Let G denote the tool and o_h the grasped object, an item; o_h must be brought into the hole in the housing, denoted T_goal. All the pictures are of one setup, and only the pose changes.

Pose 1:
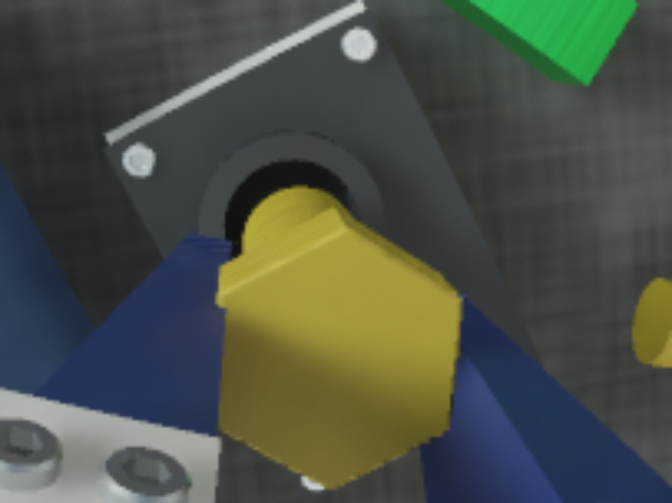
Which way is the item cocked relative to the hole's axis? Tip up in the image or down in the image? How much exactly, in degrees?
0°
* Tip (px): (300, 244)
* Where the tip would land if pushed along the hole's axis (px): (298, 237)
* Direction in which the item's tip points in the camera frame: [-0.04, -0.16, 0.99]

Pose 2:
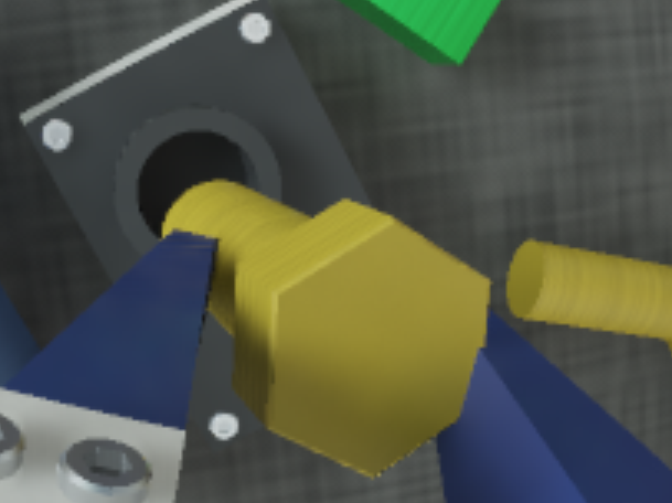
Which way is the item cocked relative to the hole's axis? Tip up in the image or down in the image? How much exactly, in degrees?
Up, 1°
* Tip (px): (218, 238)
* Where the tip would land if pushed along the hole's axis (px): (202, 214)
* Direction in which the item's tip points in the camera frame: [-0.33, -0.16, 0.93]

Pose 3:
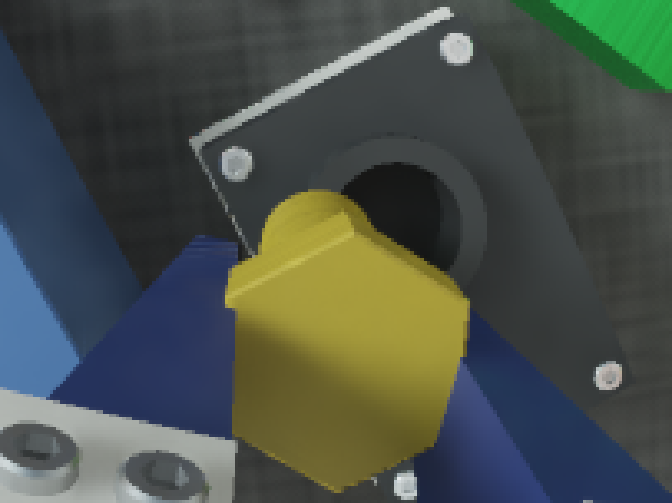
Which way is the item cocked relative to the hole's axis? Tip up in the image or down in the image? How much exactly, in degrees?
Up, 1°
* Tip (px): (317, 246)
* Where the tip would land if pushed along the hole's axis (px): (316, 244)
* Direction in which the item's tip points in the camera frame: [-0.01, -0.15, 0.99]

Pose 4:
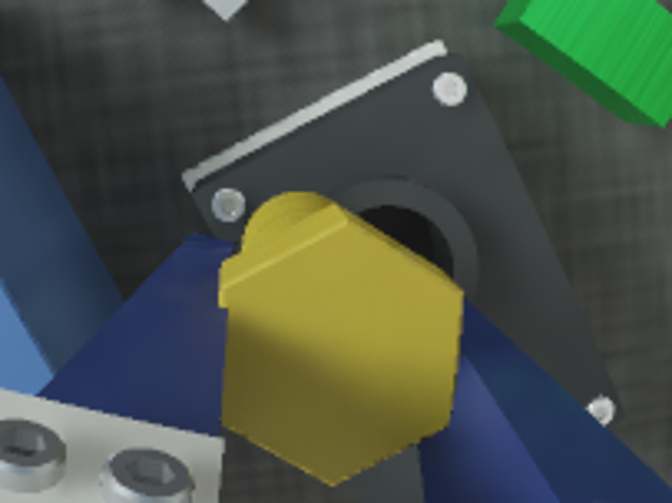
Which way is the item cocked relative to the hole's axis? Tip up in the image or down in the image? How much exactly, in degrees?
0°
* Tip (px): (299, 248)
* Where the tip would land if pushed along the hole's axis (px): (299, 246)
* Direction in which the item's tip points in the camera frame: [-0.04, -0.13, 0.99]

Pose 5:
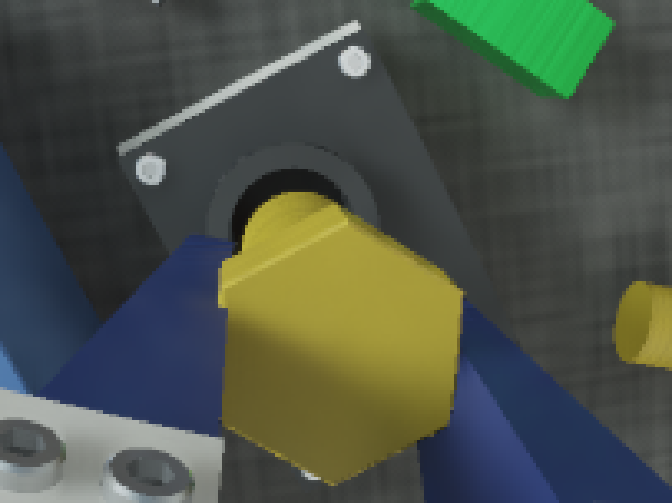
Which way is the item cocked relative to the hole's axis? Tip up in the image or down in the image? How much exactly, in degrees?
0°
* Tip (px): (299, 248)
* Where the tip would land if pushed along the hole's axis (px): (293, 230)
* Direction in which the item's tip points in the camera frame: [-0.04, -0.13, 0.99]
